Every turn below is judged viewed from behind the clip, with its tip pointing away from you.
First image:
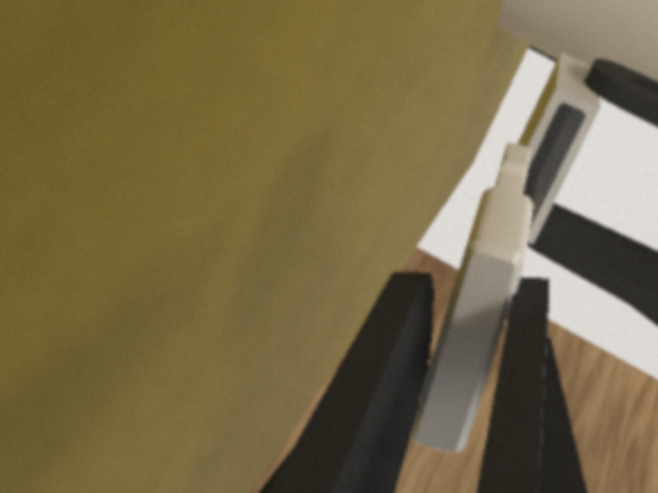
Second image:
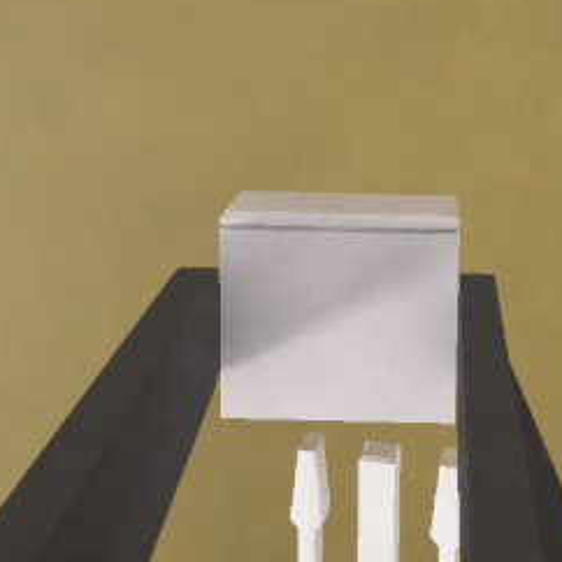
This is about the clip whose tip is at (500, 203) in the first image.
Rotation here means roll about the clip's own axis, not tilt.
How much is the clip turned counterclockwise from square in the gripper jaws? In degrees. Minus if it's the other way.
-15

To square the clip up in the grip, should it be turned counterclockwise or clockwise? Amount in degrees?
15° counterclockwise

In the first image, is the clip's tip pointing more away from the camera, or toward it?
away

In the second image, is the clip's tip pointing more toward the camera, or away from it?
toward
